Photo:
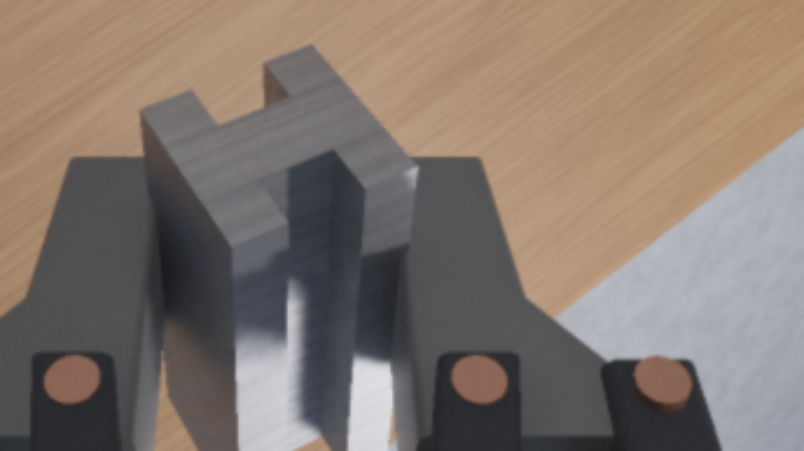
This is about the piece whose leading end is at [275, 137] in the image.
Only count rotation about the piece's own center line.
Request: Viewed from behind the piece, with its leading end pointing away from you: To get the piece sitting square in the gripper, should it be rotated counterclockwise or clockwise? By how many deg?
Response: 29 deg counterclockwise
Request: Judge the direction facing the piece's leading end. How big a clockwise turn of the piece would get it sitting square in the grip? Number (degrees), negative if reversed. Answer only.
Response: 29
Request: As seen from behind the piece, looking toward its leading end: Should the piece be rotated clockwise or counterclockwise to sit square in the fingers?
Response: counterclockwise
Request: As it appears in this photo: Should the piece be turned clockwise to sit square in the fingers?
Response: yes
